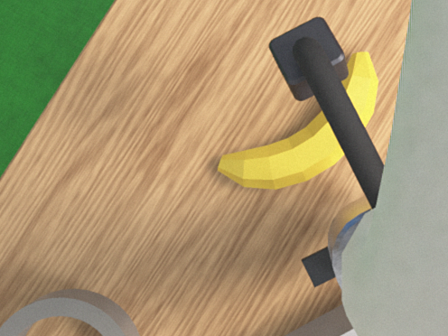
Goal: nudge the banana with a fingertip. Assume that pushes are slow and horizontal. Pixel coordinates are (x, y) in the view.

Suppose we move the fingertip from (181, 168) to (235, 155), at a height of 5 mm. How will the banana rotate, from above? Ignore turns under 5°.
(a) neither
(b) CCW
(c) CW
a
